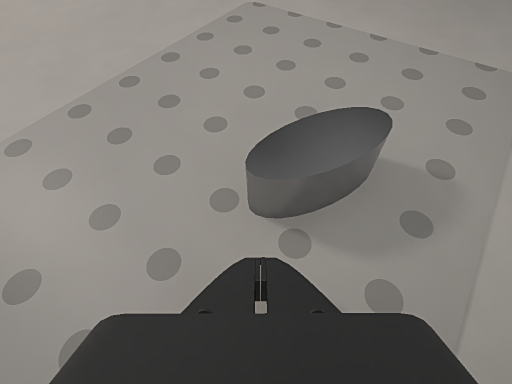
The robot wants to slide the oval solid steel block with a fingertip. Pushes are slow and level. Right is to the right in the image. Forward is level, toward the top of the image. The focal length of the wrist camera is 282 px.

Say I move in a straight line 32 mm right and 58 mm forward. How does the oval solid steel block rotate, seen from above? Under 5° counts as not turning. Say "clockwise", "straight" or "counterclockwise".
clockwise

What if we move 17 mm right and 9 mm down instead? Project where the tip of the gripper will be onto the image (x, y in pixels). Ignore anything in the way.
[292, 272]

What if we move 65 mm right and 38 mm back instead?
[414, 352]
